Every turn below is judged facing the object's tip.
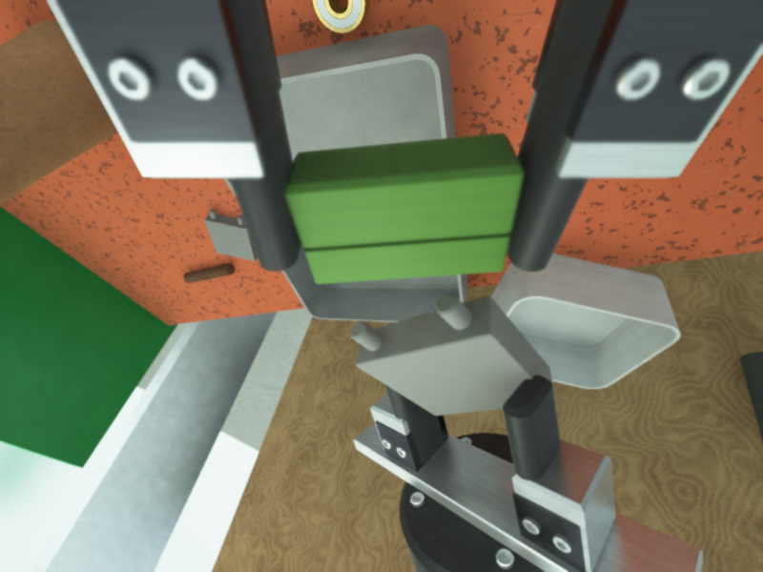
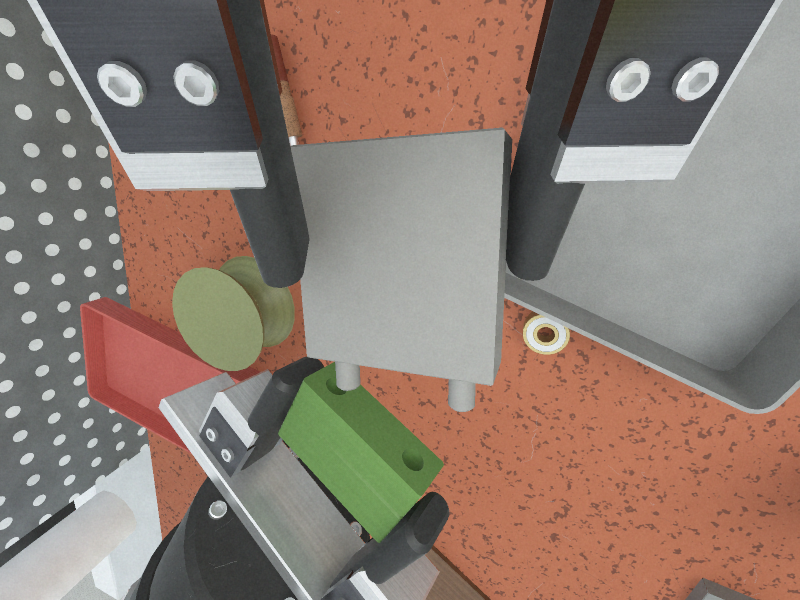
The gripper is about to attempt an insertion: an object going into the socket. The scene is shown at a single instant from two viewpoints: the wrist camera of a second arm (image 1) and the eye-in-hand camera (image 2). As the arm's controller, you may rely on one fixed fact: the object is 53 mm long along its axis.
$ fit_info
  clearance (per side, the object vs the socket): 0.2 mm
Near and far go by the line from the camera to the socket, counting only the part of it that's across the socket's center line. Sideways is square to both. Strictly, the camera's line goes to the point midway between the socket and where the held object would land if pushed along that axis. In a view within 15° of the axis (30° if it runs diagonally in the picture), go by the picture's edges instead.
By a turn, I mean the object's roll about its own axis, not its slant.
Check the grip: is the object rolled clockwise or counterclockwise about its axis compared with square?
Counterclockwise
